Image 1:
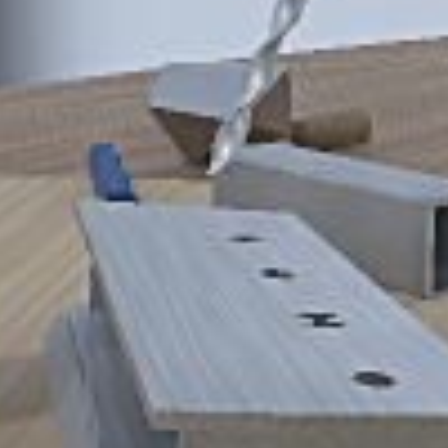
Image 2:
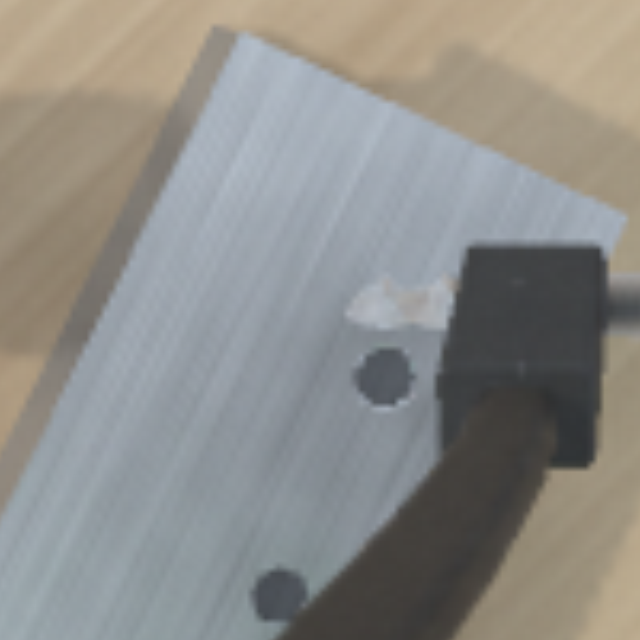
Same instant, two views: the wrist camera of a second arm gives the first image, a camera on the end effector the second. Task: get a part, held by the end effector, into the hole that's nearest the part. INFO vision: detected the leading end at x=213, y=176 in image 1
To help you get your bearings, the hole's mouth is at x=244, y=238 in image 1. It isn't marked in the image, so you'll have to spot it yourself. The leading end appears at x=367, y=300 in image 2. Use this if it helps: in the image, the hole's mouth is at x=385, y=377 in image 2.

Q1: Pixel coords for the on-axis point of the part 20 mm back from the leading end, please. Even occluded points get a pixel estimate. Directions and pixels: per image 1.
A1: x=264, y=63
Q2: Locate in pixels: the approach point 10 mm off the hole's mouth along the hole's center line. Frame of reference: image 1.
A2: x=251, y=175
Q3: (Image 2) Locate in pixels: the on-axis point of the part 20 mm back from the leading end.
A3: x=474, y=302
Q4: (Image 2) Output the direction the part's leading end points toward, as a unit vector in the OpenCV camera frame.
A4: [-0.56, 0.01, 0.83]
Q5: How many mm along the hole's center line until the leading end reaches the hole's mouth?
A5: 8.3 mm
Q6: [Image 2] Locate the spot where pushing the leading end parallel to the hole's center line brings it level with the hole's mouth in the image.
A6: x=364, y=298
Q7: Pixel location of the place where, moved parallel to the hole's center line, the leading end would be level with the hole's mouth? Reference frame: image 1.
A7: x=207, y=228
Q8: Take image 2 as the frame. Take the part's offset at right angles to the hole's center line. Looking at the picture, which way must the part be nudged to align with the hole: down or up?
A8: Down
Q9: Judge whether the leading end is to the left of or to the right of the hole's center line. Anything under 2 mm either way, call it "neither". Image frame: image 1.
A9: Left
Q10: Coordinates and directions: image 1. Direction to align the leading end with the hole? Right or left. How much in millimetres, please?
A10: 6.0 mm right
